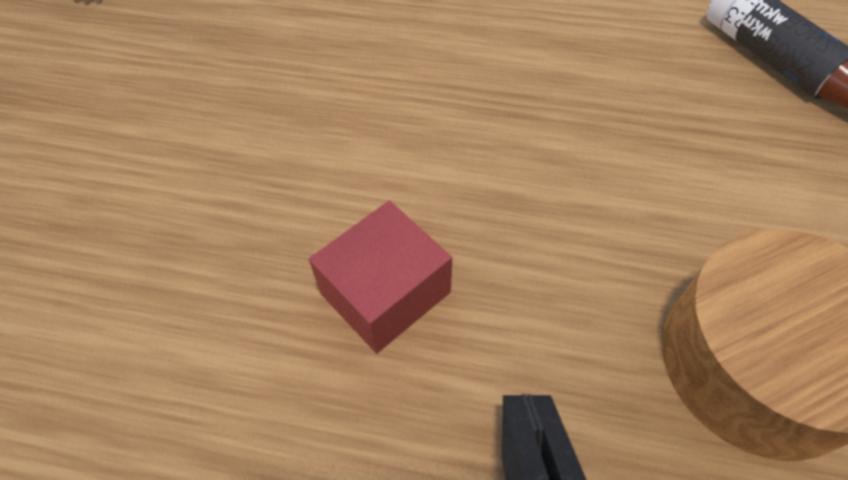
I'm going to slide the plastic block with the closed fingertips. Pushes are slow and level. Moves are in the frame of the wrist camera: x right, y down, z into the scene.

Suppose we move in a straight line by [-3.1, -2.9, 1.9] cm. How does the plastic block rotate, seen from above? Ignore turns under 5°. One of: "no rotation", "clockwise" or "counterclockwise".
no rotation
